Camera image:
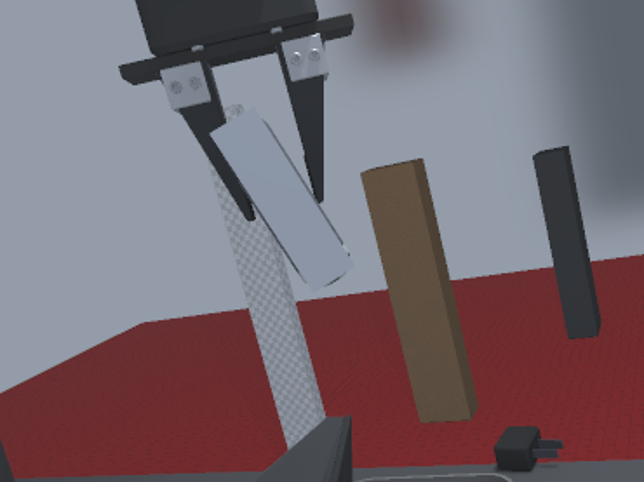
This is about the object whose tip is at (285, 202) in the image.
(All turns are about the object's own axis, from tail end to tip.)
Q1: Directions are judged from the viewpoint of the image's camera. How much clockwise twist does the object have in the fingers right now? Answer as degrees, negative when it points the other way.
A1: -17
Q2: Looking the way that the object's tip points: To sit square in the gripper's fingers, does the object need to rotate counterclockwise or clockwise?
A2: counterclockwise
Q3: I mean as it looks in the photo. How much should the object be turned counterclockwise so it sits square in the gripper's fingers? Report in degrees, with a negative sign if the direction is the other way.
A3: -17
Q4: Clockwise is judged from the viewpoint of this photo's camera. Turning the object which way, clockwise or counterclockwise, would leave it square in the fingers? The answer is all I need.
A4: clockwise
